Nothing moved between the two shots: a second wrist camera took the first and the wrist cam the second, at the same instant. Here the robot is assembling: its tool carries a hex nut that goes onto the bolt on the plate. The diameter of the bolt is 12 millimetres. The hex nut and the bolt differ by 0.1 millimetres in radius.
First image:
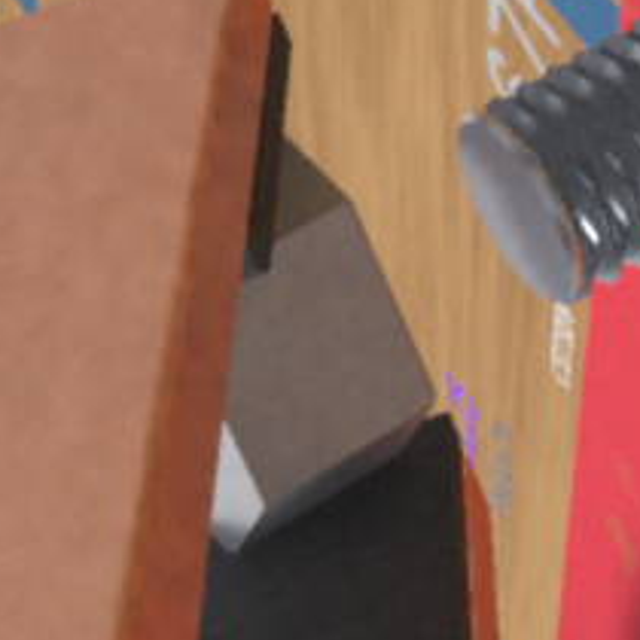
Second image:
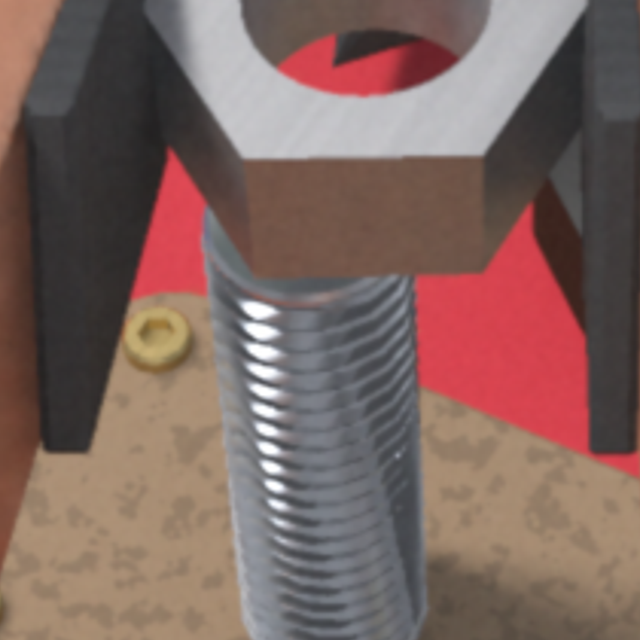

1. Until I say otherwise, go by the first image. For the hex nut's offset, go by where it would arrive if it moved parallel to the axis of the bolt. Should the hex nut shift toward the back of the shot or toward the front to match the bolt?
Toward the back
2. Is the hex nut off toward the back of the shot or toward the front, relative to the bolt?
Toward the front
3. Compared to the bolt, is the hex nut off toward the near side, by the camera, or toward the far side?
Toward the near side, 4.8 mm.
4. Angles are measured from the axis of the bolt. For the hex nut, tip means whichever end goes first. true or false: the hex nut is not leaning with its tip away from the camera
false
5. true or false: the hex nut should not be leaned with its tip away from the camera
true
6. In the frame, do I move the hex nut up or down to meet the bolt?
down
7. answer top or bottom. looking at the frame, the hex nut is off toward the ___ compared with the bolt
top
